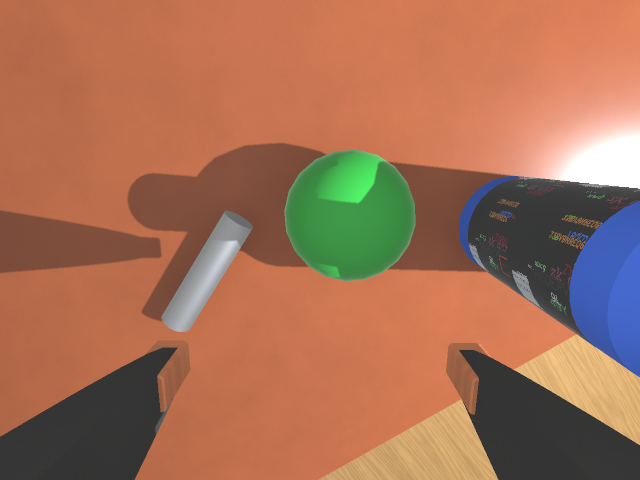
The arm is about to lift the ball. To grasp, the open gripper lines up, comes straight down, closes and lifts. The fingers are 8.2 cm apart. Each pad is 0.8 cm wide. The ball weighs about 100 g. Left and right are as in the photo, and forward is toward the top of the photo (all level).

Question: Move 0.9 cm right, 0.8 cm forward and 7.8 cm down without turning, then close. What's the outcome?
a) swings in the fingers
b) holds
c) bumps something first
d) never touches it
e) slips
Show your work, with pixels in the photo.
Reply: Open fingertips: (258, 262) and (415, 263)
Their height above the table: 4.5 cm
Way in: clear.
The fingers overlap it by 1.8 cm from their tips.
They meet a corner or a slope.
That's too steep for friction to hold.
Answer: e
